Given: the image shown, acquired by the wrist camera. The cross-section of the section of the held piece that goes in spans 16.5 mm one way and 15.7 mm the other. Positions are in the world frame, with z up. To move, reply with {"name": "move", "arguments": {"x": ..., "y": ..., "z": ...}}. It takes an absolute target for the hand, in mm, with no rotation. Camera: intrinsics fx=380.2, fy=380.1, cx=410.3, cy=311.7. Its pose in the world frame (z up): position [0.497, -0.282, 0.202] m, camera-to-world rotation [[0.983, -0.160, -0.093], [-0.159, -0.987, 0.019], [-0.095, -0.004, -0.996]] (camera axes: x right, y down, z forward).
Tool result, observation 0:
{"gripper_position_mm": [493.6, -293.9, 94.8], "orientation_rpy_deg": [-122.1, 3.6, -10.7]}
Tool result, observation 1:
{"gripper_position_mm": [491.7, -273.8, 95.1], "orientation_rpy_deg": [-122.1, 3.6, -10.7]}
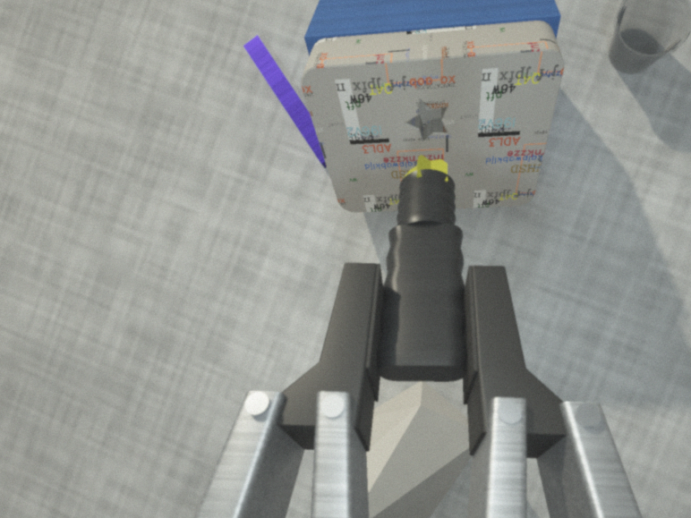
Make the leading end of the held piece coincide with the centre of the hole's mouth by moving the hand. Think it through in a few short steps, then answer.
Now at [491.7, -273.8, 95.1]
Move by [3.5, 23.8, -15.0]
x: 491.7 + 3.5 = 495.2
y: -273.8 + 23.8 = -250.0
z: 95.1 - 15.0 = 80.1
Final answer: {"name": "move", "arguments": {"x": 495.2, "y": -250.0, "z": 80.1}}
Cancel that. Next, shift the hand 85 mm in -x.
{"name": "move", "arguments": {"x": 406.7, "y": -273.8, "z": 95.1}}
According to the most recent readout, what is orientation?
[-122.1, 3.6, -10.7]
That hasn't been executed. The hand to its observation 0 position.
{"name": "move", "arguments": {"x": 493.6, "y": -293.9, "z": 94.8}}
